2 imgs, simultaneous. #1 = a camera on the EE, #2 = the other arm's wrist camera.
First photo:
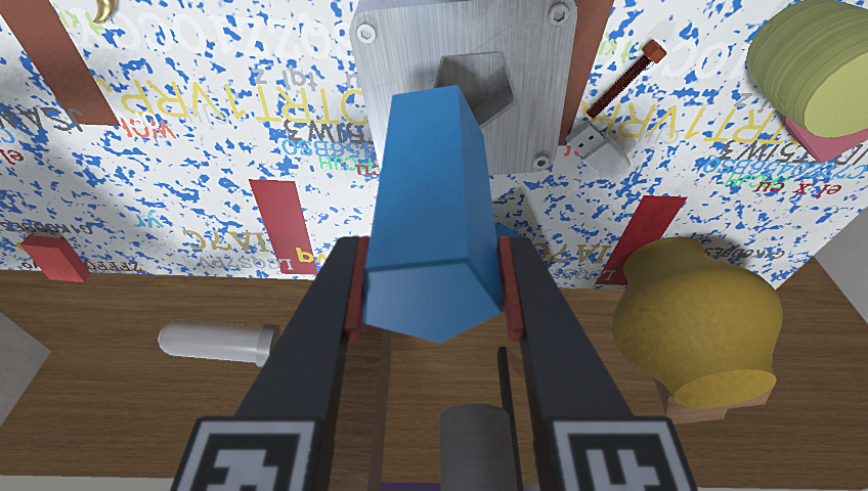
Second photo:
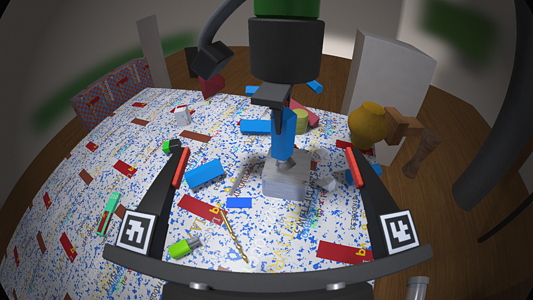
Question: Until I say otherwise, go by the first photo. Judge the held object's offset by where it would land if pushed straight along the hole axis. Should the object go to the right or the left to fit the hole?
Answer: It should go to the right.
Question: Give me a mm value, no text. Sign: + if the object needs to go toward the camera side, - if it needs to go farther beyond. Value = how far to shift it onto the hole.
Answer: -5
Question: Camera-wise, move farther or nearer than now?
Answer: Farther
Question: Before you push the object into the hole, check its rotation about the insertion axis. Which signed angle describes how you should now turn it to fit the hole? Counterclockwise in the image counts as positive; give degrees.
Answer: -4.4°
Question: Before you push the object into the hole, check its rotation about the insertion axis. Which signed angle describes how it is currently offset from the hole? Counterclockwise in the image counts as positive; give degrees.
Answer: +4.4°
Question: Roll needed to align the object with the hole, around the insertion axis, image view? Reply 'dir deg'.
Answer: cw 4.4
